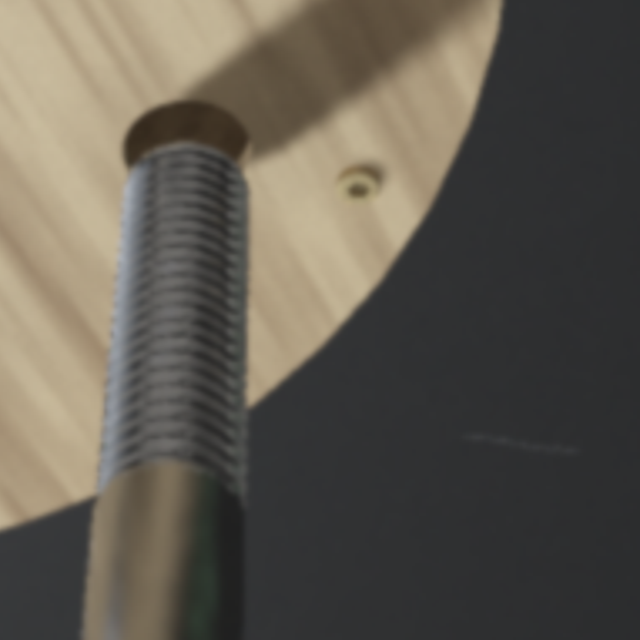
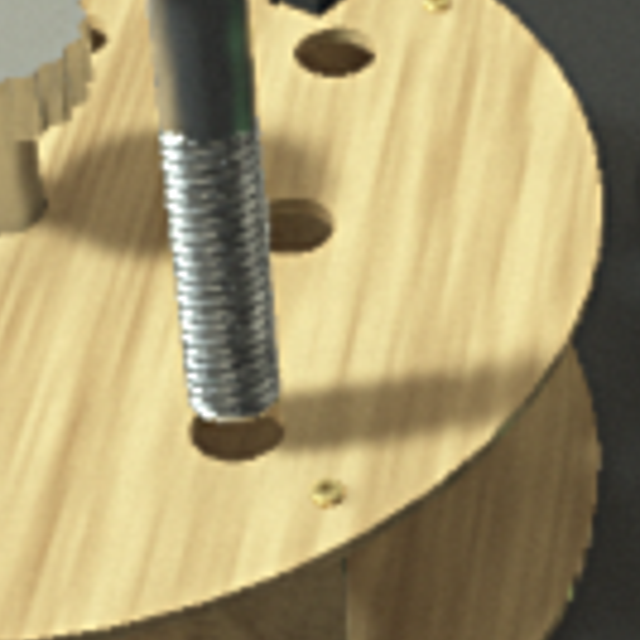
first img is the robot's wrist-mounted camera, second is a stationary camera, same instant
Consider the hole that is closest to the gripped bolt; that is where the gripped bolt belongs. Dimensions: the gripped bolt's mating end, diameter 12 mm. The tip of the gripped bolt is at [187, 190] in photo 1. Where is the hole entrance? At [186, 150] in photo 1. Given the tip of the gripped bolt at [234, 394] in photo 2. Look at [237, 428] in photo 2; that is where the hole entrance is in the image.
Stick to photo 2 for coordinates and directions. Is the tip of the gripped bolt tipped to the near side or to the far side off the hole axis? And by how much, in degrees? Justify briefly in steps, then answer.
Tip at [234, 394]
50 mm back along its center line: [202, 51]
If it were straight, that would be at [204, 69]
The difference has a component of 19.3 px to the far side
At about 5.19 px/mm, that's 19.3 / 5.19 = 3.7 mm
Its rear end leans asin(3.7 / 50) = 4° that way, so its tip points to the near side
=> 4 deg to the near side
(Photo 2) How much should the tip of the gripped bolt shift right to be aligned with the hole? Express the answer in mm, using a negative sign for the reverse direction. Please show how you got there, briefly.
Tip at [234, 394], hole at [237, 428]
Gap along the axis ≈ 5.8 mm
Pushed straight in, it lands at [237, 428]
Its miss has a component of 0.2 px right
Scale that way ≈ 8.0 px/mm
Offset = 0.2 / 8.0 = 0.0 mm
=> 0.0
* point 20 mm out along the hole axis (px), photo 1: [189, 296]
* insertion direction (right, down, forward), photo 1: [0.00, -0.64, 0.77]
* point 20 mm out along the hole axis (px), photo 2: [226, 307]
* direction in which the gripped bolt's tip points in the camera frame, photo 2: [0.00, 0.82, 0.58]
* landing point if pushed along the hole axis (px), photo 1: [186, 150]
